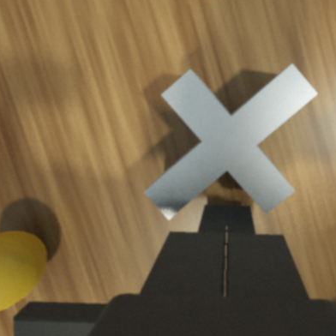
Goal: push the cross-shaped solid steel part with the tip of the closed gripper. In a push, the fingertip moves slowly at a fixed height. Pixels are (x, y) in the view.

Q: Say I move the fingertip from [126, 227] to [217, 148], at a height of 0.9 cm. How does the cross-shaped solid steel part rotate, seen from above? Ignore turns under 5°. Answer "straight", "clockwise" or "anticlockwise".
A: straight
